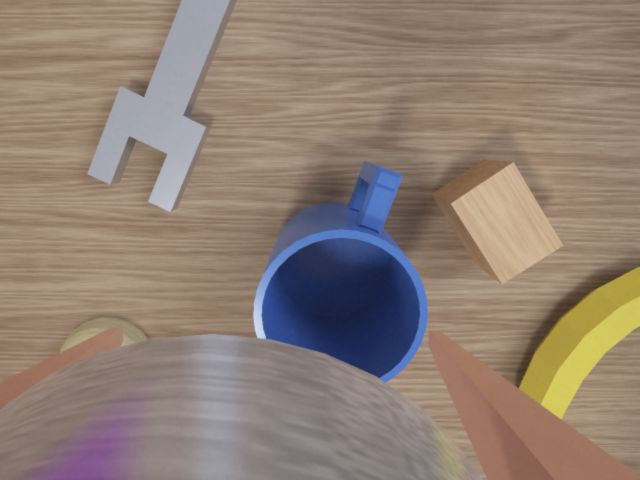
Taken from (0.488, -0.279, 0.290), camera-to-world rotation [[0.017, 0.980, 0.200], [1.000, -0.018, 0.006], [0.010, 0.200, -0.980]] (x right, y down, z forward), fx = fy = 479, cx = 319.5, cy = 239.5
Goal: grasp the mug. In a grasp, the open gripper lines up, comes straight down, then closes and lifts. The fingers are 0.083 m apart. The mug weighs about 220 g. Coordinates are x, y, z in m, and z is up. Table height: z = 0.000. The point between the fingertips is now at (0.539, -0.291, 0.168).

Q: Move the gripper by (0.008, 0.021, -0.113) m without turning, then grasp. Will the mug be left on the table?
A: No.

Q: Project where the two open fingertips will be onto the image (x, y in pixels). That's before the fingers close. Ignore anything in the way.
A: (253, 259) and (418, 261)

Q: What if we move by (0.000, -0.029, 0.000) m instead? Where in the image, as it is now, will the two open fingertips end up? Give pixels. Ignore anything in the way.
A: (15, 336) and (322, 339)

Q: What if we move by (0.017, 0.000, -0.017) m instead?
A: (149, 363) and (414, 366)

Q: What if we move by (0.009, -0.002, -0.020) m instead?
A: (145, 336) and (408, 338)

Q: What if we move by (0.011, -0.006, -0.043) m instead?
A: (156, 316) and (384, 318)
